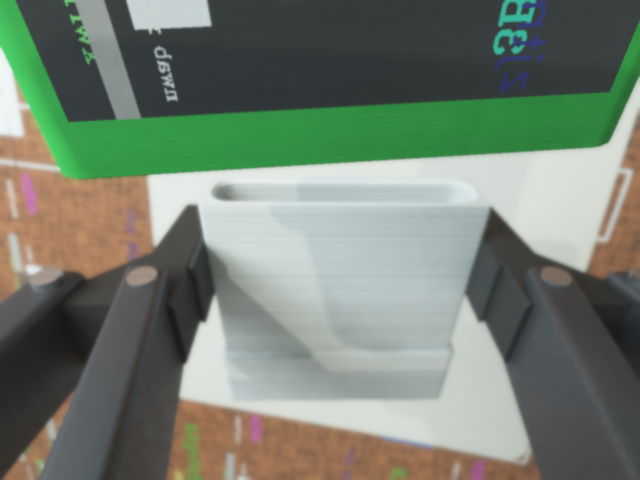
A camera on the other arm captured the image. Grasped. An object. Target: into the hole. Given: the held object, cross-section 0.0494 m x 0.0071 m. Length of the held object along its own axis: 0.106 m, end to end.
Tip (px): (341, 146)
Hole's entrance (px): (344, 190)
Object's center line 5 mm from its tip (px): (341, 91)
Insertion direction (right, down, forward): [-0.01, 0.82, 0.58]
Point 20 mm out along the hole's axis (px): (350, 83)
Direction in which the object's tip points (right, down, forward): [0.03, 0.78, 0.62]
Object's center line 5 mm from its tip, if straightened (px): (343, 90)
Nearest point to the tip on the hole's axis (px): (351, 64)
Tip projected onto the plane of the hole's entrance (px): (332, 319)
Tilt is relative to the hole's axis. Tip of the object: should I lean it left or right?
Left.
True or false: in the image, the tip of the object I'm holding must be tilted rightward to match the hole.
False
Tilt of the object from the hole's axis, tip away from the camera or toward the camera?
Away
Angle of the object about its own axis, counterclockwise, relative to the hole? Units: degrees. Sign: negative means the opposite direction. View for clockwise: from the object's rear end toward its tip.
+3
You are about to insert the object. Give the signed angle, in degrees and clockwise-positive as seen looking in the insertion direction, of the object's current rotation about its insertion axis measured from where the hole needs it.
-3°
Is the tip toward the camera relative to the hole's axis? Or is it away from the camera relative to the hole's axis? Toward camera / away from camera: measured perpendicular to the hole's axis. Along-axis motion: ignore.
Toward
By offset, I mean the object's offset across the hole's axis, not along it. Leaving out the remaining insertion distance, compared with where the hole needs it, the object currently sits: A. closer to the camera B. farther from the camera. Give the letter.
A
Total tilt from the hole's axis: 4 deg
